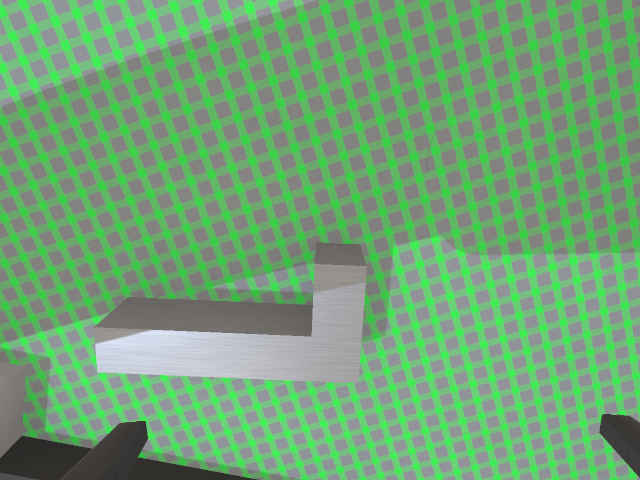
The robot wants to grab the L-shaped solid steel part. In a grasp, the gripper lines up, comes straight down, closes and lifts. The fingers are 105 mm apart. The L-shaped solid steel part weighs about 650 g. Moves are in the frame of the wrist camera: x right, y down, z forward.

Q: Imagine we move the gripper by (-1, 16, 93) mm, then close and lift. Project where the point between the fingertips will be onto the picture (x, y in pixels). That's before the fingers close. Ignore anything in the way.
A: (345, 376)

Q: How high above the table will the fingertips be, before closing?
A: 15 mm

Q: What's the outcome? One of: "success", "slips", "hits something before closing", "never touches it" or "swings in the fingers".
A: never touches it
